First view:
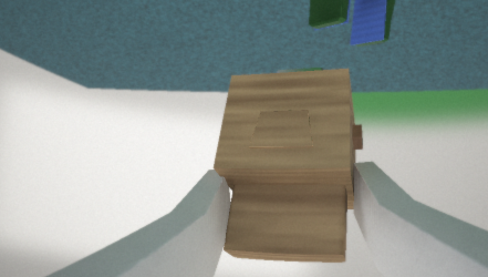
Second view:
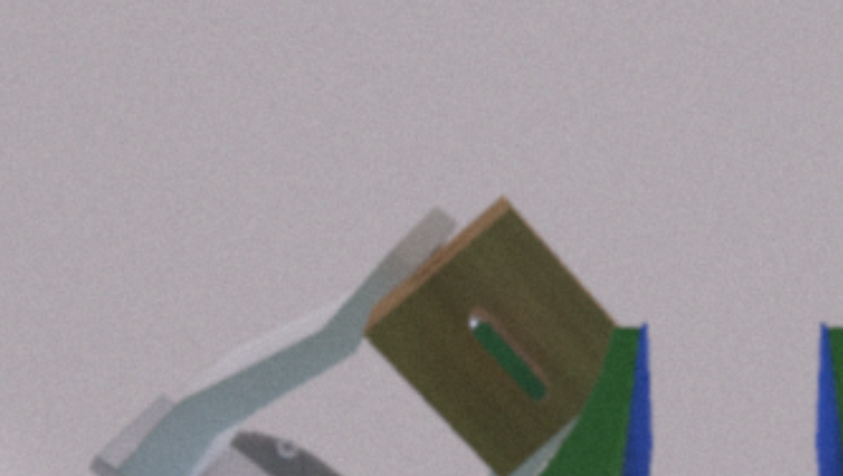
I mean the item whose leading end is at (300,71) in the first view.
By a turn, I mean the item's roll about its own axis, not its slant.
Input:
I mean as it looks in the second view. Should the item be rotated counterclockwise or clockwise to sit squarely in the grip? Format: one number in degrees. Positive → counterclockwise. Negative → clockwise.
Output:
+10
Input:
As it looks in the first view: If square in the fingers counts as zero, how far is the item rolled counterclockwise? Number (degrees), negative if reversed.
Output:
+10
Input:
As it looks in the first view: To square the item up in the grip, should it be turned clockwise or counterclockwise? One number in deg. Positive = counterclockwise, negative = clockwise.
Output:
-10
